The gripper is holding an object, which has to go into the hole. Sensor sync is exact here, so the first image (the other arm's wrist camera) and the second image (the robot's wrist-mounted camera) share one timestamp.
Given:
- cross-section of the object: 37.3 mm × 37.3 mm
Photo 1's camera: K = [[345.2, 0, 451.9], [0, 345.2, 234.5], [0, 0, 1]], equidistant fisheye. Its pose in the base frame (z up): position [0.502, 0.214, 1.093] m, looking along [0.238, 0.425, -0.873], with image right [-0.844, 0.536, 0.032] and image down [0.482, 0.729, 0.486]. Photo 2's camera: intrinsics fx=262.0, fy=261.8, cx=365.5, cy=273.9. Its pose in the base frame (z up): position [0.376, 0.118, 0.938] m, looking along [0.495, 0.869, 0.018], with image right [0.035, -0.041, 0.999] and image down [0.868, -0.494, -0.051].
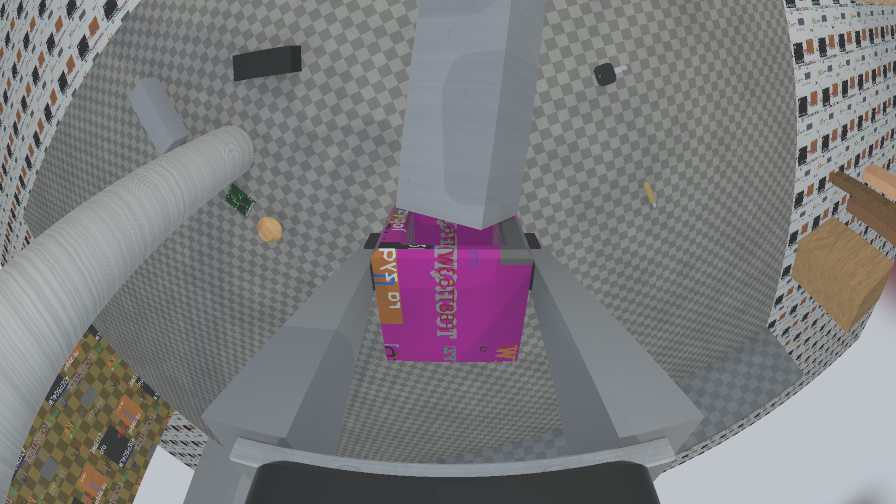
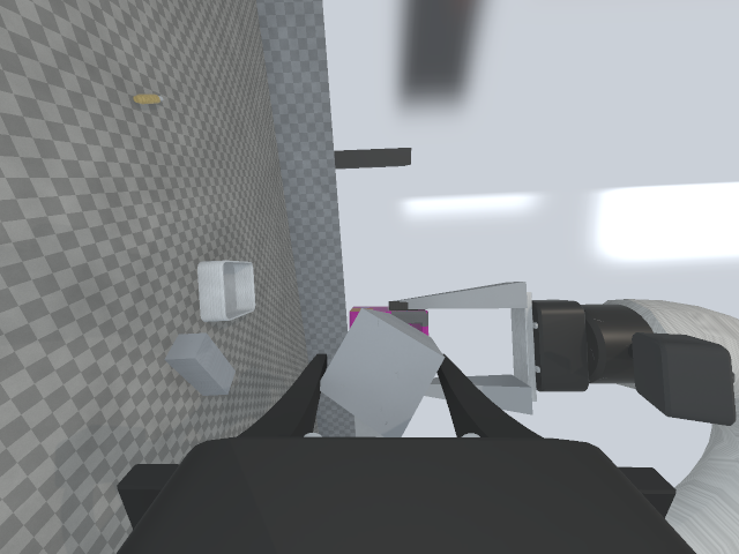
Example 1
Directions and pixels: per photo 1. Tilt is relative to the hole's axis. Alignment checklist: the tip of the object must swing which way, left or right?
right
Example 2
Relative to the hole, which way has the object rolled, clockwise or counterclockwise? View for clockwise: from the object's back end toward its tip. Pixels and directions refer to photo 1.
clockwise
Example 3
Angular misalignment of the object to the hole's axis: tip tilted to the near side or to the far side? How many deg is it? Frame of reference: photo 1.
near side, 10 deg
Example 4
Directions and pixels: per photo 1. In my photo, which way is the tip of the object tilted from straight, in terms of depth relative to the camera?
Toward the camera
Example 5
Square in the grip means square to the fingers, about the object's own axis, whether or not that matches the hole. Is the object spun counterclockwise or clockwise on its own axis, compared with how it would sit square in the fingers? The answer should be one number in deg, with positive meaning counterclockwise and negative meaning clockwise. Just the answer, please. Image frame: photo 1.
-31
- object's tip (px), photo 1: (459, 210)
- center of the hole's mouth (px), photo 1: (453, 222)
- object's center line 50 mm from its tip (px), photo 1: (475, 88)
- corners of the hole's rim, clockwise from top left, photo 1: (413, 204), (494, 205), (503, 244), (401, 243)
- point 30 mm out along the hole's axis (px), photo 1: (453, 151)
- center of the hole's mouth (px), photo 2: (398, 347)
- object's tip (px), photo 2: (398, 345)
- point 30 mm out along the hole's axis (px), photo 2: (402, 357)
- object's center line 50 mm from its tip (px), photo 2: (392, 354)
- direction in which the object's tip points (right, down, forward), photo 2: [0.19, 0.16, 0.97]
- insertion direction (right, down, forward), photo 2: [0.02, 0.05, 1.00]
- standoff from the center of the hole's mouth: 5.1 mm
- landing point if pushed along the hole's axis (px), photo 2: (397, 344)
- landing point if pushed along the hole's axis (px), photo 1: (459, 222)
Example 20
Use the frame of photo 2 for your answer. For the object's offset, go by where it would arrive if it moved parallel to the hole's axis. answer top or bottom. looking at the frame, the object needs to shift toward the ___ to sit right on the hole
bottom
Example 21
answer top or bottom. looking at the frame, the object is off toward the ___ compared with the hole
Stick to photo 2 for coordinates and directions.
top
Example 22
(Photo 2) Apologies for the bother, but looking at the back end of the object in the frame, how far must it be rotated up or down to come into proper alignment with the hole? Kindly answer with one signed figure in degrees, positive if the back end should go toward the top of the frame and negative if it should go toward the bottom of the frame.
-7°
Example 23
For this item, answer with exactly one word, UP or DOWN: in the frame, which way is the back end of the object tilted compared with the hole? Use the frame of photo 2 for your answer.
UP
